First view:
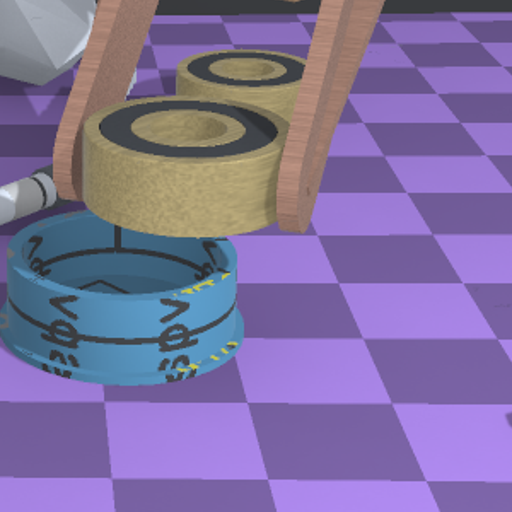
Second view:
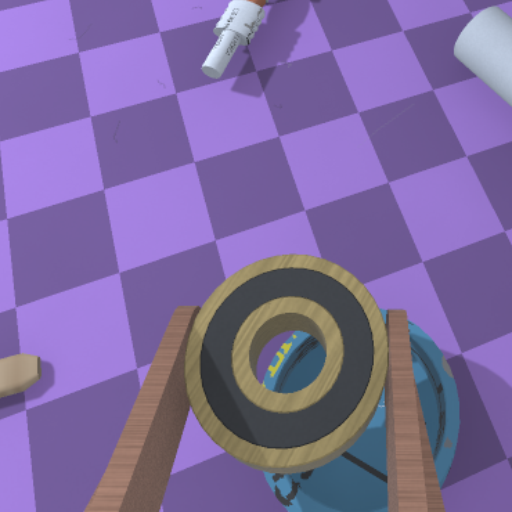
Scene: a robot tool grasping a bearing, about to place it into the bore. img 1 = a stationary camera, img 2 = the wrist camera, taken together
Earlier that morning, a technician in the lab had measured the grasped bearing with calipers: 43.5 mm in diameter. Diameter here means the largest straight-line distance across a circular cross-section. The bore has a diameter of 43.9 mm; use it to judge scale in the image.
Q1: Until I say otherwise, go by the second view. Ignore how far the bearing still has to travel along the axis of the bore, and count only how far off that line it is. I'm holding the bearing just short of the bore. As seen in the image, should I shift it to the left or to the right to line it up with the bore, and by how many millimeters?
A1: To the right, 16 mm
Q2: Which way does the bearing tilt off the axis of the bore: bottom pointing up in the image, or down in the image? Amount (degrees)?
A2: 0.0 deg
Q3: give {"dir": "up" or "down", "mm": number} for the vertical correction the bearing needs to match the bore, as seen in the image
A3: {"dir": "down", "mm": 6}
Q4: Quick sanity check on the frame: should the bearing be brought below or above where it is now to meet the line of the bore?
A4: Below
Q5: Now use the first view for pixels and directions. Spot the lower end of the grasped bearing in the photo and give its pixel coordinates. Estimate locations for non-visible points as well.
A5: (185, 197)
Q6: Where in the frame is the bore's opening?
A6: (121, 251)
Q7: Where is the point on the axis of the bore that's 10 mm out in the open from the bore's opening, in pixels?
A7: (121, 209)
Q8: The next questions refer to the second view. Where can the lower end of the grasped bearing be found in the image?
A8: (292, 367)
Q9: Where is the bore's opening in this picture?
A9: (359, 408)
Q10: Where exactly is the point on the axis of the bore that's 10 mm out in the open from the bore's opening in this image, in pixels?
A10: (360, 401)
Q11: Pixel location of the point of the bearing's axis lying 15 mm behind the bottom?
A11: (288, 352)
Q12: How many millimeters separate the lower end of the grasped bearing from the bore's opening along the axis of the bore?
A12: 18 mm
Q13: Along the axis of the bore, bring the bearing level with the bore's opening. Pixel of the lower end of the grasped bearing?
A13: (296, 381)
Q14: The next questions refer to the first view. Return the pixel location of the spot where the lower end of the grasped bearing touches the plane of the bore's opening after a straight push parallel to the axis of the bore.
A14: (184, 273)
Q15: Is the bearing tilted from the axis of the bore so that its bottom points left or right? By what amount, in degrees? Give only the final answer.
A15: 0.0 deg
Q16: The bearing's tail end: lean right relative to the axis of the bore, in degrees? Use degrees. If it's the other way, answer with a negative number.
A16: 0.0
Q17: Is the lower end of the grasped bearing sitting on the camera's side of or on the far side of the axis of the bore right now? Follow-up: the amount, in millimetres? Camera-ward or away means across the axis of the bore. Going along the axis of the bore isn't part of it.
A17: camera's side, 11 mm
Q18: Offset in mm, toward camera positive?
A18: 11 mm
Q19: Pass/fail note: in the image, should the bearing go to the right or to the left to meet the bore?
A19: To the left
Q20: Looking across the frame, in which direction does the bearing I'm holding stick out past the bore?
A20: To the right.
